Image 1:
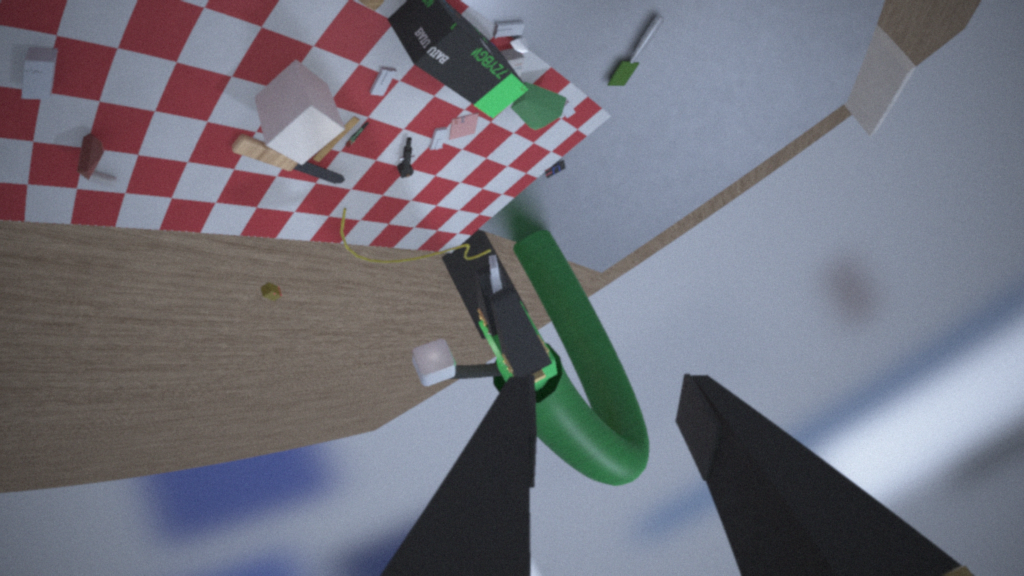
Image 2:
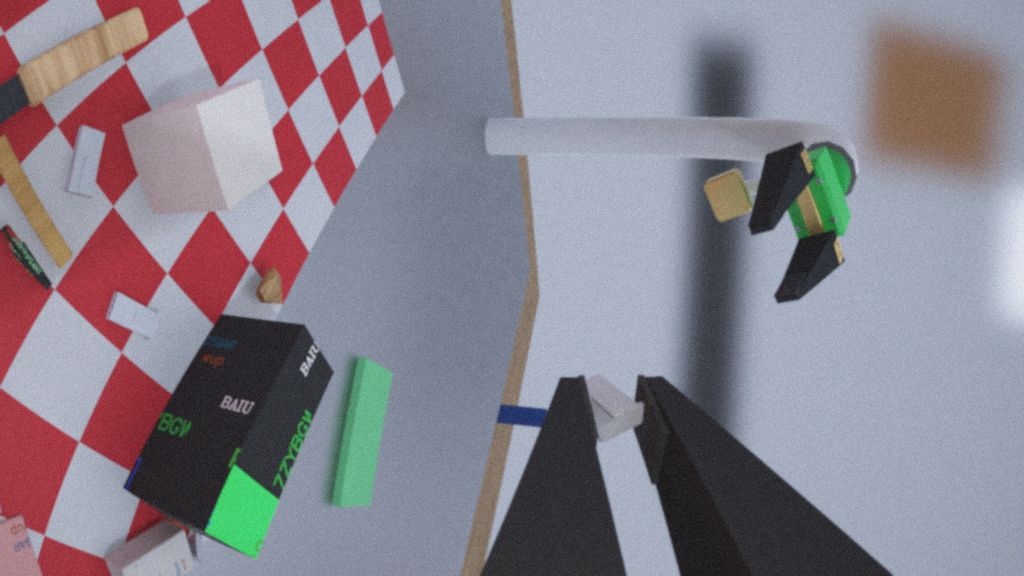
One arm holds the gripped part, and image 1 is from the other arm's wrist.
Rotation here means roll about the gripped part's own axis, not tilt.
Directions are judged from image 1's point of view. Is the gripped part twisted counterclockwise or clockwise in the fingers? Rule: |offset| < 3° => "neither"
Clockwise
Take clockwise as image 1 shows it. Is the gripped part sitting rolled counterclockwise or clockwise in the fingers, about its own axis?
Clockwise
